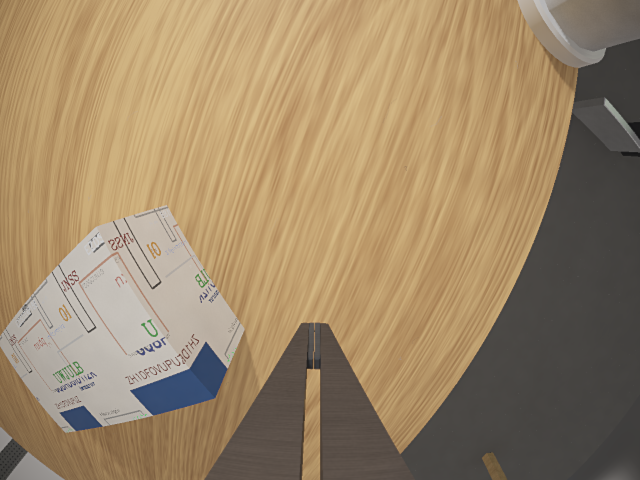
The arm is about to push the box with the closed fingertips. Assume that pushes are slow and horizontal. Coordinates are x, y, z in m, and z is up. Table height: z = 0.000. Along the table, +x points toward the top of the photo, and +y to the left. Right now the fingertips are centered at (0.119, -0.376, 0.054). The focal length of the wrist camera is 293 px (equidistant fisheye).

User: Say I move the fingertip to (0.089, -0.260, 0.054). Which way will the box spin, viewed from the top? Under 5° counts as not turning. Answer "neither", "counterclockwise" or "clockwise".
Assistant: neither

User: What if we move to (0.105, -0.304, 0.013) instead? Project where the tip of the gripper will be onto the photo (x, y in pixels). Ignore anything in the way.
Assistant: (200, 308)

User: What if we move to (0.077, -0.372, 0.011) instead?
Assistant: (310, 348)

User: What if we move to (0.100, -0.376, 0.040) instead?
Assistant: (315, 346)

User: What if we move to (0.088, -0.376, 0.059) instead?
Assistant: (315, 387)
